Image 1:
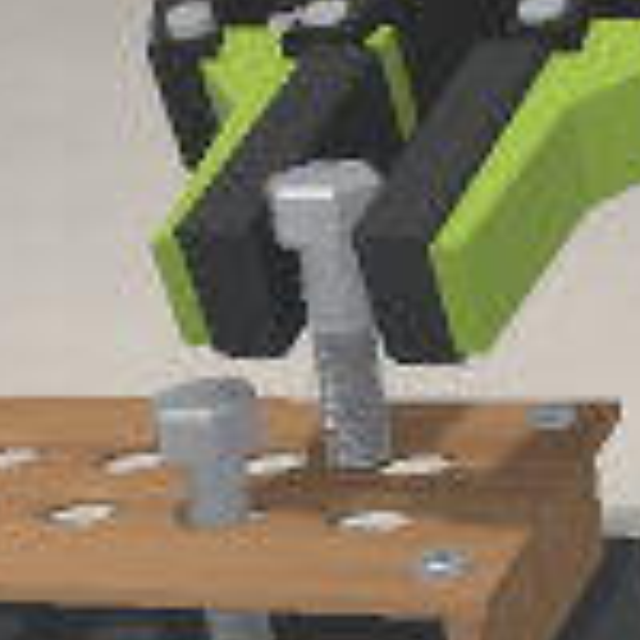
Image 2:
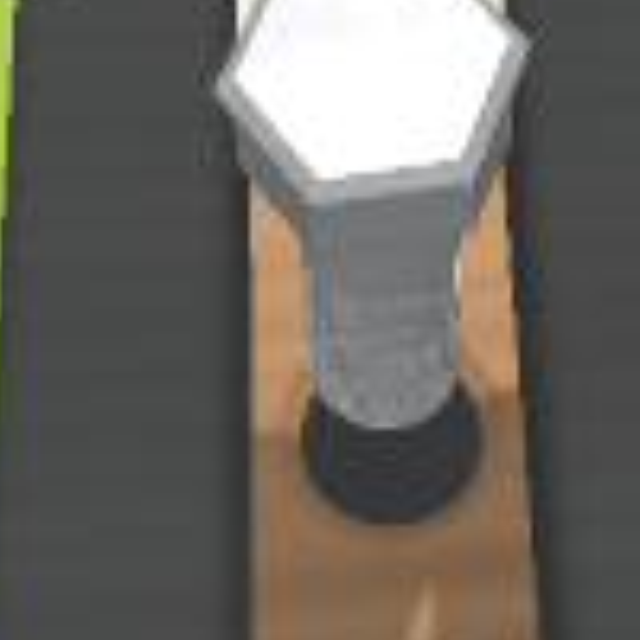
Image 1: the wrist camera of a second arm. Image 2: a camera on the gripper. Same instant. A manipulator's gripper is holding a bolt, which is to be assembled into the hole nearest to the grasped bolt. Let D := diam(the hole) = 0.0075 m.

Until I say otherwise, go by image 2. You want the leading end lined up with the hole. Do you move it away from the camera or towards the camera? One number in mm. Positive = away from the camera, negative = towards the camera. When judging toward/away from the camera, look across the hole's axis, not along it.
-1
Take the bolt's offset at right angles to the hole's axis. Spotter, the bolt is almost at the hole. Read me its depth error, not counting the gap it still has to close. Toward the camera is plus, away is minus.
-1 mm
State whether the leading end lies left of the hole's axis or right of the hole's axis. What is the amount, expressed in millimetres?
0 mm
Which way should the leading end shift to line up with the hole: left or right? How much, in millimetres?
0 mm
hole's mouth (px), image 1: (369, 511)
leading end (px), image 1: (359, 456)
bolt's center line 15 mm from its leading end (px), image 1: (338, 297)
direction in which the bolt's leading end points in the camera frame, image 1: [0.13, 0.92, 0.36]
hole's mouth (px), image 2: (391, 428)
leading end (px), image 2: (384, 359)
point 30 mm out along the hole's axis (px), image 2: (375, 99)
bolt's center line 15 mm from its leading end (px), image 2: (377, 198)
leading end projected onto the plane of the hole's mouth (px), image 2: (387, 414)
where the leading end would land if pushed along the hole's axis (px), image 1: (367, 514)
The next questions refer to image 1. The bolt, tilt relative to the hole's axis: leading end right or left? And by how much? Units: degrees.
0°
